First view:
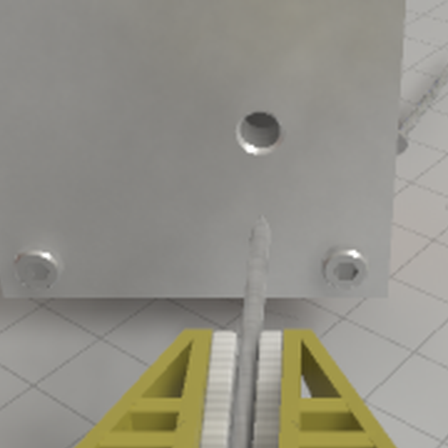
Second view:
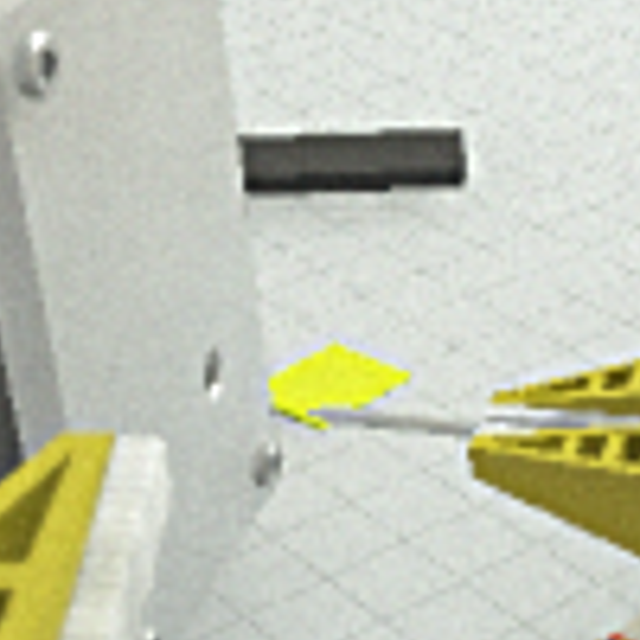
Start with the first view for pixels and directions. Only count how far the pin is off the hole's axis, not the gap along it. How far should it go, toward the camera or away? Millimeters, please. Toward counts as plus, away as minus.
+4 mm
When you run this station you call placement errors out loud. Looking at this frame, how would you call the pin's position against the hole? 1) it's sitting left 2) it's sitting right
2
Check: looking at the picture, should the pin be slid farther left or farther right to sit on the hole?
Farther left
